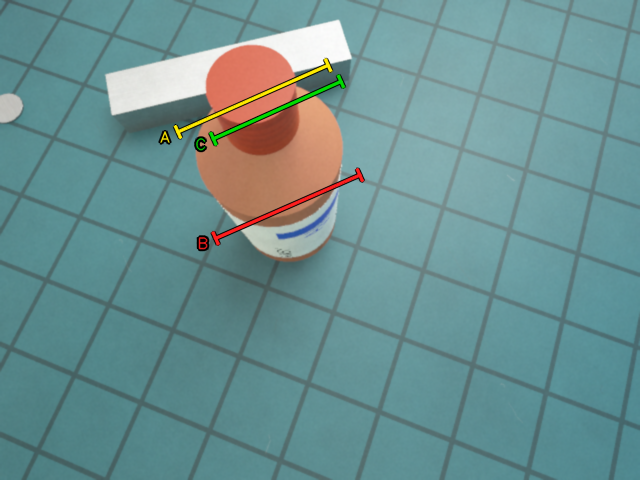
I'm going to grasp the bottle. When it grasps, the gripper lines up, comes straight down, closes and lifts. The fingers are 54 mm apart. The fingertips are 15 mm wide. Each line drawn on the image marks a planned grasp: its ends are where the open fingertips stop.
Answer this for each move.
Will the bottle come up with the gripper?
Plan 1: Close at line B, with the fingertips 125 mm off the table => No
